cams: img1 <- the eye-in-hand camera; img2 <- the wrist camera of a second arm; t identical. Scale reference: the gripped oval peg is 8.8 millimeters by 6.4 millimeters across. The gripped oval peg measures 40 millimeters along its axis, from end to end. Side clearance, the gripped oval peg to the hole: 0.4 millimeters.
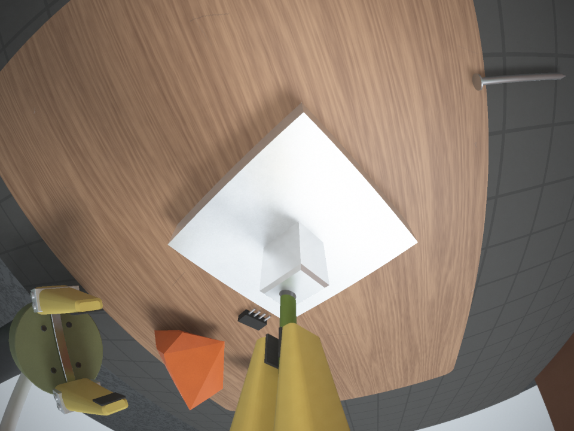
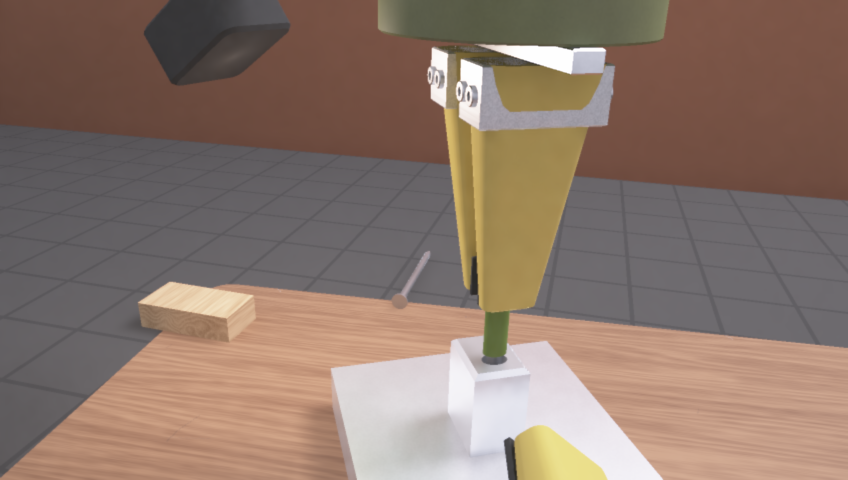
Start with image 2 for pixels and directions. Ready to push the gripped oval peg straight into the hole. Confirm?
Yes. It's lined up and straight, so slide it straight in.

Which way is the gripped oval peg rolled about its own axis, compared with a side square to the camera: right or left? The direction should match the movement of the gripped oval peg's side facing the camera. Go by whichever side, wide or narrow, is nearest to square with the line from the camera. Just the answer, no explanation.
Right
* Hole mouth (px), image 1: [287, 295]
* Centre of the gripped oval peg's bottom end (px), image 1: [288, 299]
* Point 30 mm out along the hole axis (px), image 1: [287, 348]
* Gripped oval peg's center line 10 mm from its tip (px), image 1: [288, 316]
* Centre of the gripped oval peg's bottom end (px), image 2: [494, 352]
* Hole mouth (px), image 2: [494, 359]
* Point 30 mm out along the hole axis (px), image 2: [499, 283]
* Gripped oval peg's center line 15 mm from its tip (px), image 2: [497, 315]
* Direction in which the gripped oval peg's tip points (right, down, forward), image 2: [-0.02, 0.92, 0.38]
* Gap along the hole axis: 2.7 mm
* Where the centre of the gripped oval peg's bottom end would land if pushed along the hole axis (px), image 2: [494, 358]
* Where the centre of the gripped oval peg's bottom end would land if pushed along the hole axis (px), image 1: [288, 295]
